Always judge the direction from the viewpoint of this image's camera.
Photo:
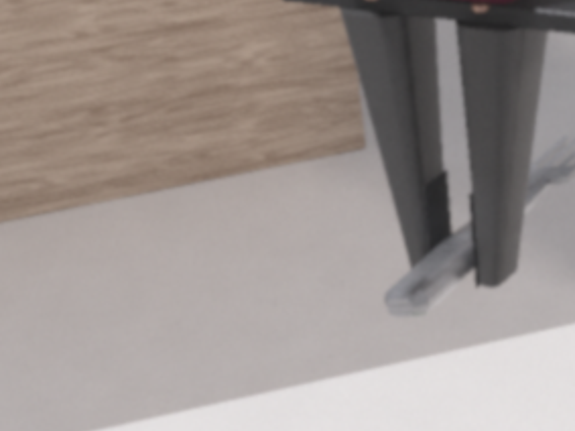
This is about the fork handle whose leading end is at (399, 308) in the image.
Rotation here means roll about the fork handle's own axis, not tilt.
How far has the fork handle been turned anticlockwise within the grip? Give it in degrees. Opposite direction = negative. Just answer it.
11

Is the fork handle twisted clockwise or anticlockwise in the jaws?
anticlockwise
